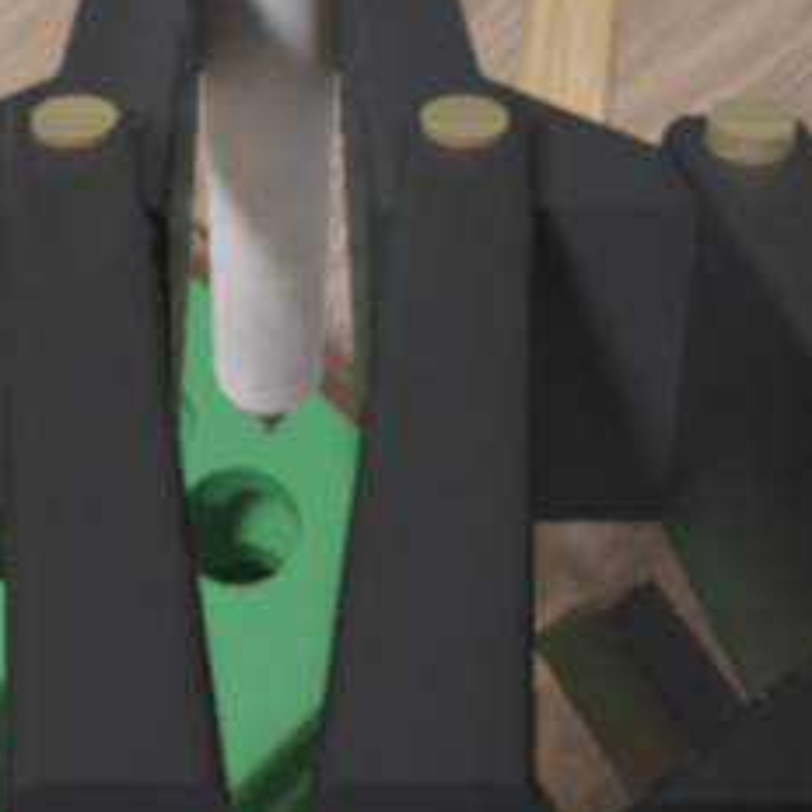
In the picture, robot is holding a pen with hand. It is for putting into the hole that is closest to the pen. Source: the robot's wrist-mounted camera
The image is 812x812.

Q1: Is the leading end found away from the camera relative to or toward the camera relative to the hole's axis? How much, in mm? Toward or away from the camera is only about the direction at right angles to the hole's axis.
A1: toward, 1.3 mm
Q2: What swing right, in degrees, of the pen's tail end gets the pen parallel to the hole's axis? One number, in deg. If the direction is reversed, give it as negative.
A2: 0
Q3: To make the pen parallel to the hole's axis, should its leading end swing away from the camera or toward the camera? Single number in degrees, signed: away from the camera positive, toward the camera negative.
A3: 0
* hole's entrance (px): x=238, y=525
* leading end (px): x=269, y=428
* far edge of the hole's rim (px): x=237, y=466
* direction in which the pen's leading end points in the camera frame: [0.00, 0.59, 0.81]
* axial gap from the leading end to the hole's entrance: 28.7 mm
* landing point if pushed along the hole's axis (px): x=269, y=535
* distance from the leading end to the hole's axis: 3.8 mm
